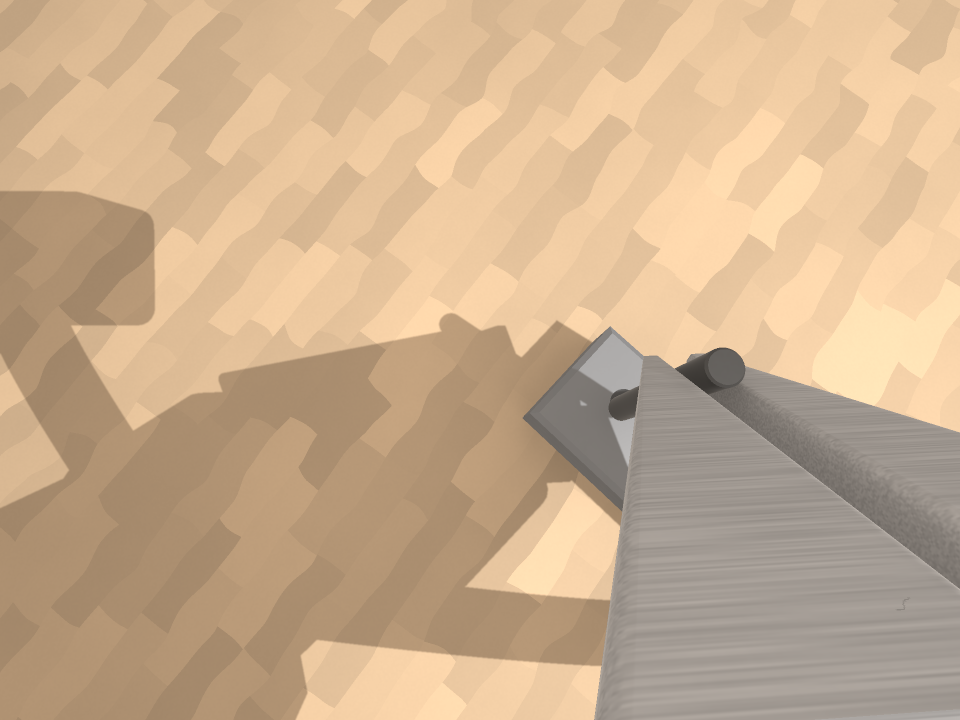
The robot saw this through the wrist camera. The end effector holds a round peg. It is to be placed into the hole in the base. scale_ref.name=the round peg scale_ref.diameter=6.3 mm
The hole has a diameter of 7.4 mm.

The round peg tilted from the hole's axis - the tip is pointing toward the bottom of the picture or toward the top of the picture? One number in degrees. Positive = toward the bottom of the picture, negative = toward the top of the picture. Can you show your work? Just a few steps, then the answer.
Tip at [620, 408]
50 mm back along its center line: [714, 371]
If it were straight, that would be at [710, 383]
The difference has a component of 10.9 px toward the top of the picture
At about 6.37 px/mm, that's 10.9 / 6.37 = 1.7 mm
Its back end leans asin(1.7 / 50) = 2° that way, so its tip points toward the bottom of the picture
Answer: 2

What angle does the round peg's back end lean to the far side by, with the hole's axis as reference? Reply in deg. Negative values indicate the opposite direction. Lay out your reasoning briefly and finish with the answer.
Tip at [620, 408]
50 mm back along its center line: [714, 371]
If it were straight, that would be at [710, 383]
The difference has a component of 7.2 px to the far side
At about 6.1 px/mm, that's 7.2 / 6.1 = 1.2 mm
Its back end leans asin(1.2 / 50) = 1° that way, so its tip points to the near side
Answer: 1

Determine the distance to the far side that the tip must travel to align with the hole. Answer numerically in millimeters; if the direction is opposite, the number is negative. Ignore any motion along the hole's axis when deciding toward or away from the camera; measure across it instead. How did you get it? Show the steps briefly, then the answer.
Tip at [620, 408], hole at [624, 402]
Gap along the axis ≈ 2.7 mm
Pushed straight in, it lands at [617, 409]
Its miss has a component of 8.5 px to the near side
Scale that way ≈ 3.75 px/mm
Offset = 8.5 / 3.75 = 2.3 mm
Answer: 2.3

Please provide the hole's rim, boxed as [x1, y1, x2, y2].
[610, 388, 638, 416]

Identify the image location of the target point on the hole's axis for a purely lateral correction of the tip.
[627, 401]
